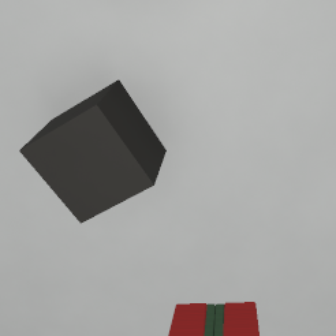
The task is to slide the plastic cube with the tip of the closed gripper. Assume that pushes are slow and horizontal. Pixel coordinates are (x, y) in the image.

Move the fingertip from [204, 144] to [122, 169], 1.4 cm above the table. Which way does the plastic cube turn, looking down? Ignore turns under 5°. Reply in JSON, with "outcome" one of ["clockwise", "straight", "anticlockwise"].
{"outcome": "clockwise"}

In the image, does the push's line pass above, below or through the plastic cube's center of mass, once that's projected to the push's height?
Below it

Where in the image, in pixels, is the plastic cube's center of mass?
[100, 150]
